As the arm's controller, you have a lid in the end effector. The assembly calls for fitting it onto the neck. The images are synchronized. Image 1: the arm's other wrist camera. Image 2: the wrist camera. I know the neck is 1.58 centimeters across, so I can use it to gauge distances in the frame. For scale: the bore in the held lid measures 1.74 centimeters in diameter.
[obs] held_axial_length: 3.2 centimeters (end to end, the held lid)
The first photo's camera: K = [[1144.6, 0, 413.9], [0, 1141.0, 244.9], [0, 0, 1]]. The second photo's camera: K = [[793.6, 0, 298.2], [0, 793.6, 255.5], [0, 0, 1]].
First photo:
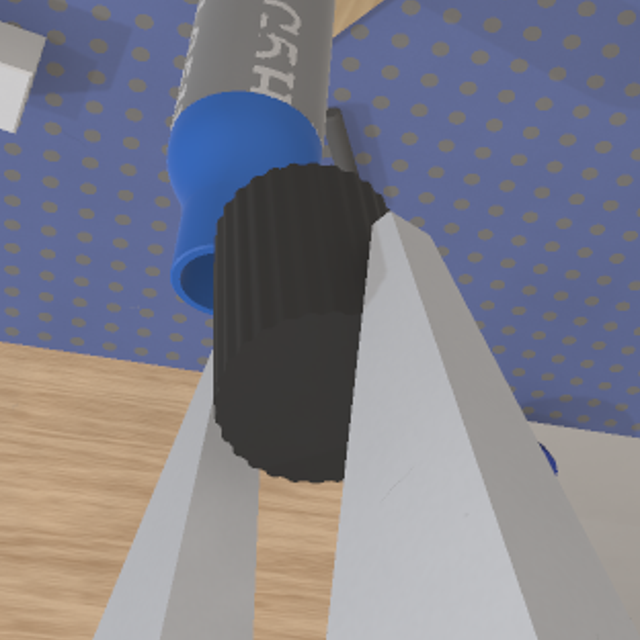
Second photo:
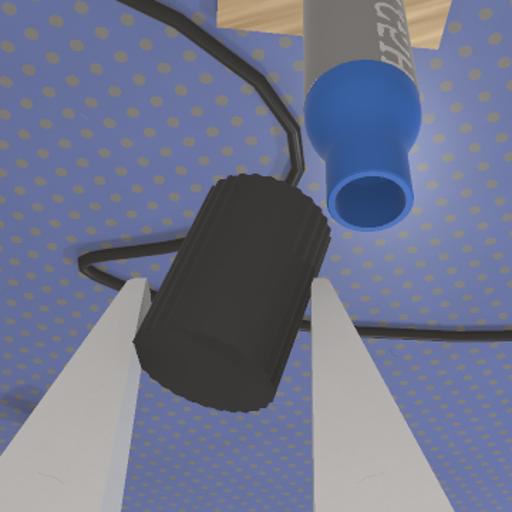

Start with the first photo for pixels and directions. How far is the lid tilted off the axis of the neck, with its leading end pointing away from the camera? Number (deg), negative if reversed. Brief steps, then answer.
Leading end at (306,242)
30 mm back along its center line: (324,390)
If it were straight, that would be at (288,440)
The difference has a component of 43.7 px closer to the camera
At about 5.24 px/mm, that's 43.7 / 5.24 = 8.3 mm
Its rear end leans asin(8.3 / 30) = 16° that way, so its leading end points farther from the camera
=> 16

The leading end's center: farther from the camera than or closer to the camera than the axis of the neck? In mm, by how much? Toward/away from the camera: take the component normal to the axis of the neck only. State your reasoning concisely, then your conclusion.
The first photo: leading end at (306,242), neck at (226,283)
The second photo: leading end at (267,221), neck at (370,202)
Let g be the gap along the axis, d the offset away from the first photo's camera, and s the offset to the right in the first photo
s ≈ 9.8 mm
In the first photo it looks -6.7 mm out along the axis: 0.76 g + 0.64 d - 0.03 s = -6.7
In the second photo it looks -18.3 mm across the axis (right is positive): 0.91 d - 0.42 s = -18.3
Solving: g = 4.7 mm, d = -15.6 mm
=> 15.6 mm closer
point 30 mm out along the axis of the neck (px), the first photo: (198,469)
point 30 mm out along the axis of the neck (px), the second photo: (382,336)
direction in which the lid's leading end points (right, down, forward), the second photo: [0.29, -0.75, 0.60]
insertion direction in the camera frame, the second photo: [0.00, -0.74, 0.68]
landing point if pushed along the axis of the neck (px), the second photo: (268,202)
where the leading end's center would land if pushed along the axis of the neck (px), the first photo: (308,215)
